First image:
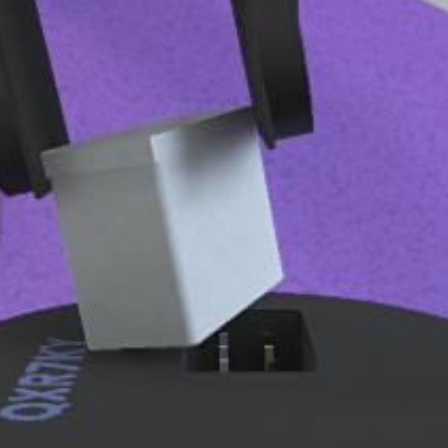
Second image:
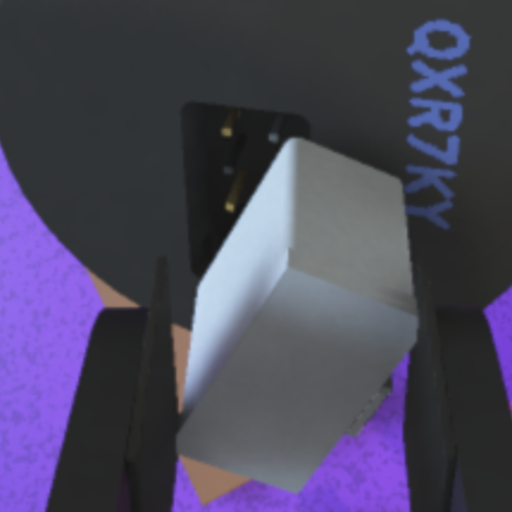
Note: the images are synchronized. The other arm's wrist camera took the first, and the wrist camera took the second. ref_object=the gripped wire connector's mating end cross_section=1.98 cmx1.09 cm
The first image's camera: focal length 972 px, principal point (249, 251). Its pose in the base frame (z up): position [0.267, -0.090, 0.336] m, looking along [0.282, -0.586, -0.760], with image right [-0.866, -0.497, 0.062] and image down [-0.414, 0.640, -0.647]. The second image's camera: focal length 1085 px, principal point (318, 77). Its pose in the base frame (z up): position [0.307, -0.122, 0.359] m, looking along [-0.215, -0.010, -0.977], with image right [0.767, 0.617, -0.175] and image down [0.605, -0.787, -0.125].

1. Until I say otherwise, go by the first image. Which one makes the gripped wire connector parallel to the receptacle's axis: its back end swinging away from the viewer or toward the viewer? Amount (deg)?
0 degrees
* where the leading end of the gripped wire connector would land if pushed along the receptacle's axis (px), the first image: (192, 332)
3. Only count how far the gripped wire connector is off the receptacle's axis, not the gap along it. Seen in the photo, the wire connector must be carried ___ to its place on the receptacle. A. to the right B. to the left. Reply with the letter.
A
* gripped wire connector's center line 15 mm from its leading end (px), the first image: (159, 151)
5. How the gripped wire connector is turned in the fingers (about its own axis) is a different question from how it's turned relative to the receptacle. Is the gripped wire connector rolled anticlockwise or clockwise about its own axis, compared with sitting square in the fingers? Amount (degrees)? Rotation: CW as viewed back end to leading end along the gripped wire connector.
clockwise, 26 degrees
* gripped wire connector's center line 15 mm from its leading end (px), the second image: (293, 366)
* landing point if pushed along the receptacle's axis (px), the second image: (301, 224)
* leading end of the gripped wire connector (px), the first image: (192, 313)
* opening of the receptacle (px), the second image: (247, 202)
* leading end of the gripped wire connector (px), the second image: (297, 237)
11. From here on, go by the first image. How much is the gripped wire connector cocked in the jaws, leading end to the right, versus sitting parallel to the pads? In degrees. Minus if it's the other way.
-1
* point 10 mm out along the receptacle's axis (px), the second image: (217, 278)
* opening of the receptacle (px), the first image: (246, 337)
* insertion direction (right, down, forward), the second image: [0.19, -0.52, 0.83]
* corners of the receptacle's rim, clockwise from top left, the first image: (186, 309), (300, 309), (322, 372), (179, 372)
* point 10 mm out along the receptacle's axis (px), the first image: (247, 228)
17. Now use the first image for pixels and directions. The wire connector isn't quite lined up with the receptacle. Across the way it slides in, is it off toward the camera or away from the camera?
away
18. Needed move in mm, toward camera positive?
1.7 mm
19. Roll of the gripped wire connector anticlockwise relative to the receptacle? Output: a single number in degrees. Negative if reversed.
-26
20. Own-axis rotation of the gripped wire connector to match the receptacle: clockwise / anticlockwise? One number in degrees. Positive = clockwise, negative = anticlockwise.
-26
